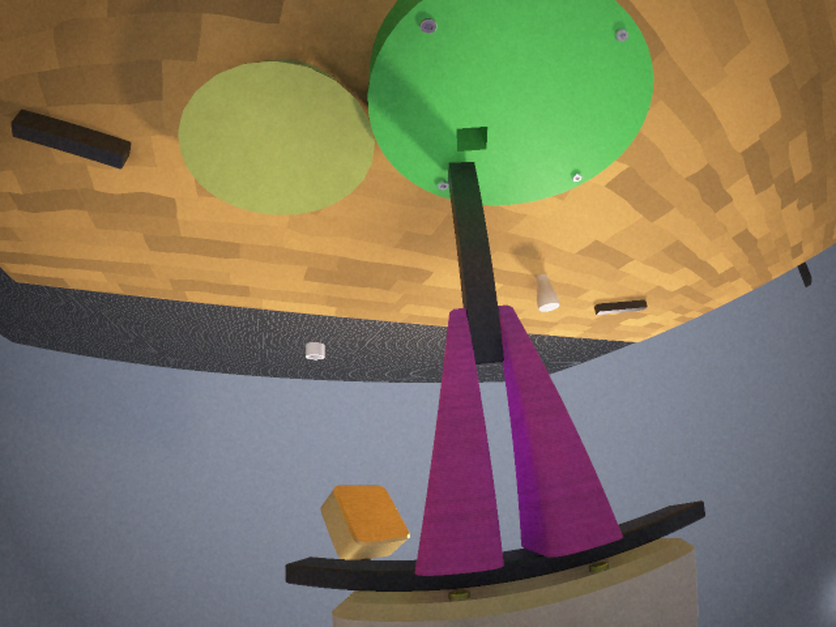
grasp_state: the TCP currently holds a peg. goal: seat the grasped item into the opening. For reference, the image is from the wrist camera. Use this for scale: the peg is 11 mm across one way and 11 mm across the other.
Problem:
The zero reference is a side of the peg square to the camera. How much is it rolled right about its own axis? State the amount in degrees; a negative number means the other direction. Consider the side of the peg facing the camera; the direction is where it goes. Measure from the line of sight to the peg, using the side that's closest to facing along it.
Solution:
10
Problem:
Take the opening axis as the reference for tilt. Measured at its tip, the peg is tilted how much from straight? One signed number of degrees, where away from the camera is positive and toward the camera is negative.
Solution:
-7°
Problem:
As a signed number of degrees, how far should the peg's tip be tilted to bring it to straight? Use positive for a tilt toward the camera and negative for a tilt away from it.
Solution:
-7°
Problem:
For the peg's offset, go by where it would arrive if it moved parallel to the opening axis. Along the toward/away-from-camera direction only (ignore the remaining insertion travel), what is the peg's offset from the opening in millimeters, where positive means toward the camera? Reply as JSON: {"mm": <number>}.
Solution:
{"mm": -13.7}
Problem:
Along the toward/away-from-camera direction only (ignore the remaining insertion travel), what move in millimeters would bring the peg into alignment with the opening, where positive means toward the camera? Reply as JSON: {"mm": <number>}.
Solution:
{"mm": 13.7}
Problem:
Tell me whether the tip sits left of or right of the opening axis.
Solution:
left
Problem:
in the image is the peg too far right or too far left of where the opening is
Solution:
too far left
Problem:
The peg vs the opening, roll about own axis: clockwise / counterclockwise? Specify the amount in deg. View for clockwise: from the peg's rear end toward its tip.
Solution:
4° clockwise
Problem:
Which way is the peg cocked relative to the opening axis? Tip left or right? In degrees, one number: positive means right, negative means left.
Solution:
3
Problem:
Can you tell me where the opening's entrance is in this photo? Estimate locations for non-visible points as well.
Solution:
(472, 139)
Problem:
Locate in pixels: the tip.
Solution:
(460, 169)
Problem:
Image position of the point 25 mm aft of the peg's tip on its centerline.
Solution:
(468, 217)
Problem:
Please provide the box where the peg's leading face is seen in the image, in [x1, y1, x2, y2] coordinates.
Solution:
[448, 162, 472, 176]
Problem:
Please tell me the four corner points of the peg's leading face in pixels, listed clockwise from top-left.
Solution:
(449, 162), (472, 162), (470, 175), (448, 176)
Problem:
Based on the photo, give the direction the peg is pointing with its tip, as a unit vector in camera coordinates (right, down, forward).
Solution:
[-0.06, -0.97, 0.24]
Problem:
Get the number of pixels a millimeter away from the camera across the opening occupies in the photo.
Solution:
1.8
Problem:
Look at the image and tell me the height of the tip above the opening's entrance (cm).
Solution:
0.22
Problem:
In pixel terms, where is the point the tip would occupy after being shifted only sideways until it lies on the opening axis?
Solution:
(473, 142)
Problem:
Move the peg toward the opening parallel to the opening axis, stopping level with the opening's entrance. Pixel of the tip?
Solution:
(459, 165)
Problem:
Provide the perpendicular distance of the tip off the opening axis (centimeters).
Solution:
1.58
